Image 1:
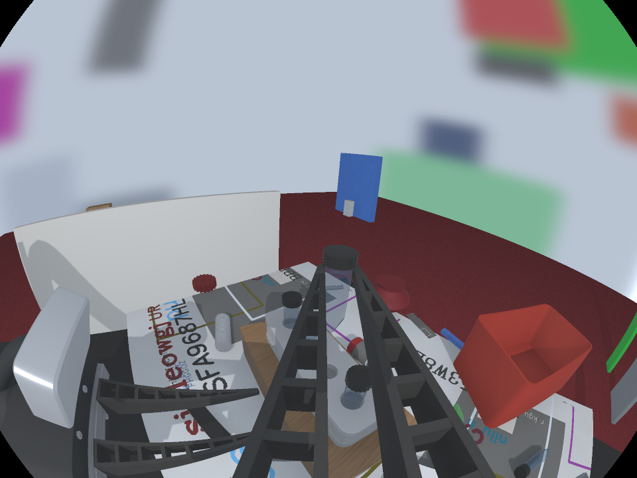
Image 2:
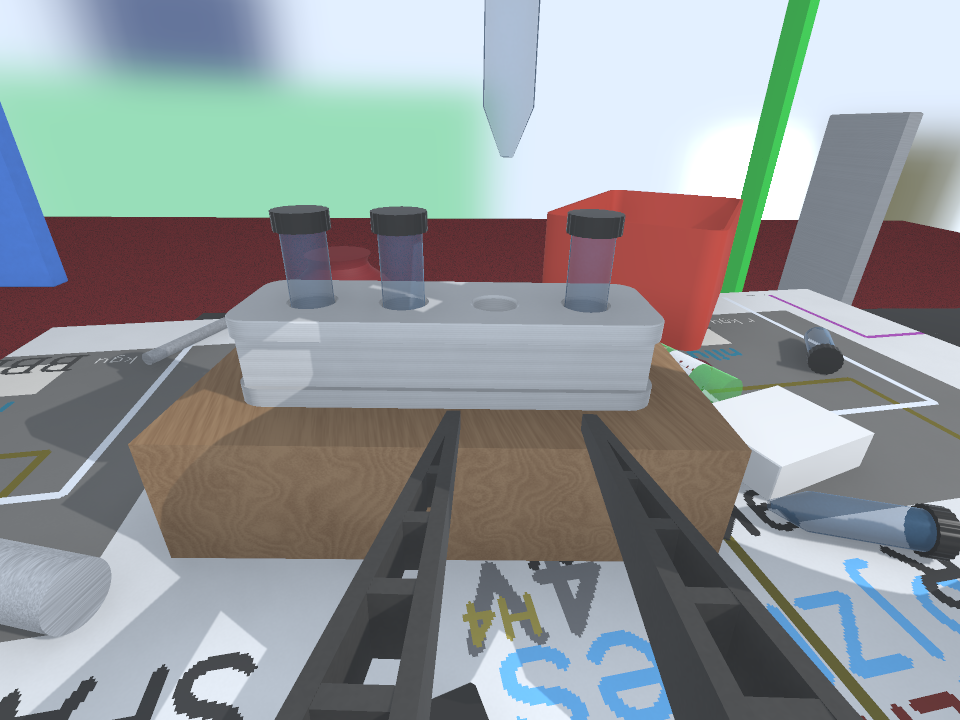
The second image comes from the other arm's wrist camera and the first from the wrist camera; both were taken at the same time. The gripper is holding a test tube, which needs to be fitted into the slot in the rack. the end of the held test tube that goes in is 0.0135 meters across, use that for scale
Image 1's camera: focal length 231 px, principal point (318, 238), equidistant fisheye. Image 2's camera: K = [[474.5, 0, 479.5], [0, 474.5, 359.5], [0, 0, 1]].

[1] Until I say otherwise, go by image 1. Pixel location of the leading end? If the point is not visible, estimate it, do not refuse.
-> (330, 331)

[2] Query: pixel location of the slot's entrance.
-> (327, 370)

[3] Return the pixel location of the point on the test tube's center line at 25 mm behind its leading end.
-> (335, 296)

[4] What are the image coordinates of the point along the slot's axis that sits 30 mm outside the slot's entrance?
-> (332, 342)

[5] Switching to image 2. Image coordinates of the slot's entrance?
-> (494, 302)

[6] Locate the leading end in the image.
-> (506, 157)

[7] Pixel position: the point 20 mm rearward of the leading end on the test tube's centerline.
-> (509, 71)

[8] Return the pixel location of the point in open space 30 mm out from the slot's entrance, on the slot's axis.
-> (497, 206)

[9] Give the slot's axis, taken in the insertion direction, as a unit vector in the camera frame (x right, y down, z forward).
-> [-0.01, 0.90, 0.44]

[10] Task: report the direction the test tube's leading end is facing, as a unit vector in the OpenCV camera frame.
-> [-0.01, 0.90, 0.44]

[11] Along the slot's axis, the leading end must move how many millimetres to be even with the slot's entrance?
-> 43.8 mm

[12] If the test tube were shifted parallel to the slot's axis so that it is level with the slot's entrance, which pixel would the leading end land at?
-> (501, 308)

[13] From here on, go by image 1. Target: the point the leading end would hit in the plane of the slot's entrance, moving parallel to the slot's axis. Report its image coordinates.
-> (323, 374)

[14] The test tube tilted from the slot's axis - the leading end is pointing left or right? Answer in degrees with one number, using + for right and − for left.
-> 0

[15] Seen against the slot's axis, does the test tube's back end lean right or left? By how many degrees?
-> 0°

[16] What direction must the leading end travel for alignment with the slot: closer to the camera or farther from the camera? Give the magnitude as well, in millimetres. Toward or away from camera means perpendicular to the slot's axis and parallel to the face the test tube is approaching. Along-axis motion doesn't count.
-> 4.6 mm farther

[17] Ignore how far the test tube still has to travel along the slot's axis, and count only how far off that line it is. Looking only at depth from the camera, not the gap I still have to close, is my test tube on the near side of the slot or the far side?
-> It's on the near side.

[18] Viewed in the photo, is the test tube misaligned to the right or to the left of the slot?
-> Left

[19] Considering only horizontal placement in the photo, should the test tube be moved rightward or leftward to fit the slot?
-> It should be moved rightward.
